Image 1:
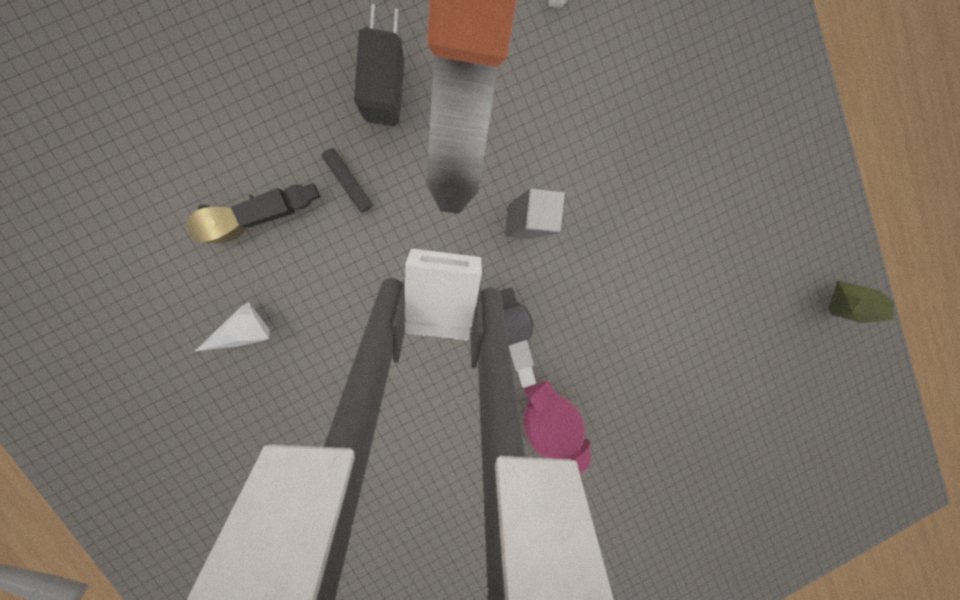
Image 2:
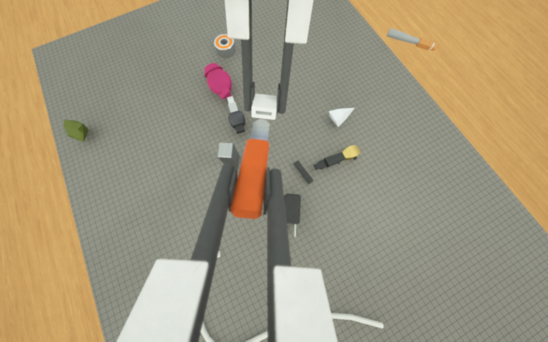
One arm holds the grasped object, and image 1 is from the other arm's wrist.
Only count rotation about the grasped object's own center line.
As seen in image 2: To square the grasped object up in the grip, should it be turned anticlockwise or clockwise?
clockwise
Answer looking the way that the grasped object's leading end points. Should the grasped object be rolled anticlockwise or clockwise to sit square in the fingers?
clockwise
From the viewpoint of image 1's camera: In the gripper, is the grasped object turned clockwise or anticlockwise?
anticlockwise
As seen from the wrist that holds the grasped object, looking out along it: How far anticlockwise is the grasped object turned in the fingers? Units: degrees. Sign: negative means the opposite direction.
5
